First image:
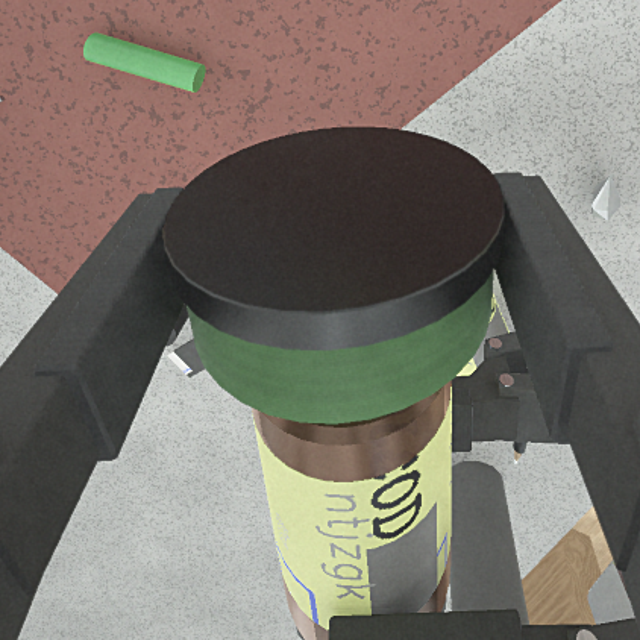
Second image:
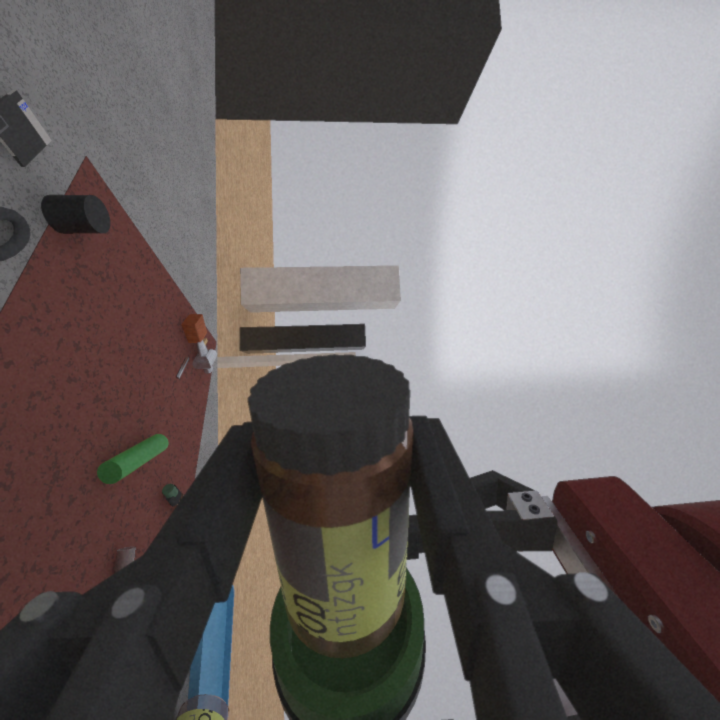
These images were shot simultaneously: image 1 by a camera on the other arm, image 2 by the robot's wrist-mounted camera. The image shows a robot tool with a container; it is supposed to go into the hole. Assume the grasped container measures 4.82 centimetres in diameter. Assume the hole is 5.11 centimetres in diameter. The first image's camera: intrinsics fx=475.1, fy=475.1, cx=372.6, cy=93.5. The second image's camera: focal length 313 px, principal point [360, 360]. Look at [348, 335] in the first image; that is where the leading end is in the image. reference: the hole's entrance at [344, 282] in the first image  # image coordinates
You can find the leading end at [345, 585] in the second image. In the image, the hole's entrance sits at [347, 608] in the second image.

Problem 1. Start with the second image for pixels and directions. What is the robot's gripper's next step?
It's lined up and straight, so guide it straight in.
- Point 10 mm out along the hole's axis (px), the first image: [347, 317]
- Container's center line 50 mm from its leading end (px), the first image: [361, 480]
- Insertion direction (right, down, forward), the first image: [-0.05, -0.94, -0.33]
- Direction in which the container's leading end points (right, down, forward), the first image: [-0.05, -0.95, -0.32]
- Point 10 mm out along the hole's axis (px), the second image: [346, 594]
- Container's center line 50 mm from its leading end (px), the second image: [338, 496]
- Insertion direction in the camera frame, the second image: [0.03, 0.92, 0.40]
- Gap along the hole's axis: 15.5 mm
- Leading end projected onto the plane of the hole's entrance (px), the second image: [347, 608]
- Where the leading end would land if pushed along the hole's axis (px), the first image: [344, 282]
